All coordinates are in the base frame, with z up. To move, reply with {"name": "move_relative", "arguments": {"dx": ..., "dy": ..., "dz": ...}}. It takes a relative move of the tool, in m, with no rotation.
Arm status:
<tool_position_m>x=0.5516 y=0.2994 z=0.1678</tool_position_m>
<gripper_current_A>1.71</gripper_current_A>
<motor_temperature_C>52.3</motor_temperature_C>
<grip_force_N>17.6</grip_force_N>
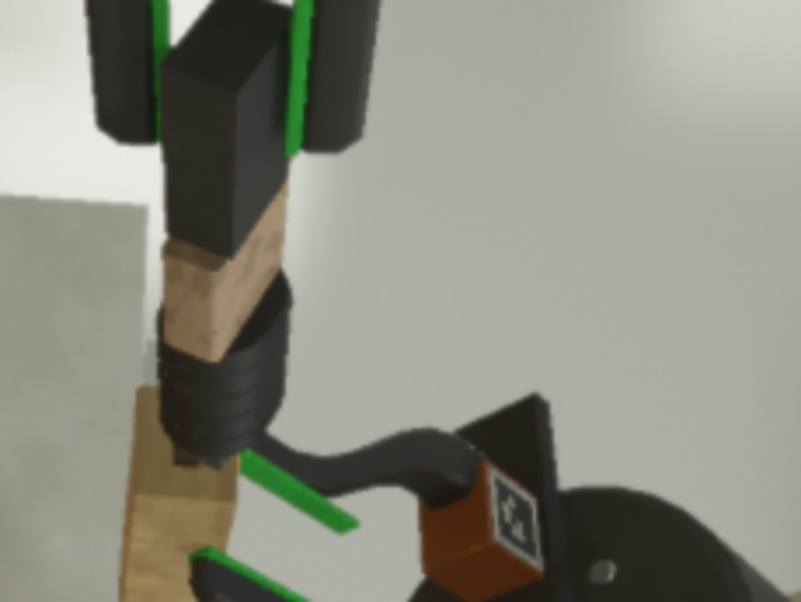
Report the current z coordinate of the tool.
0.1678
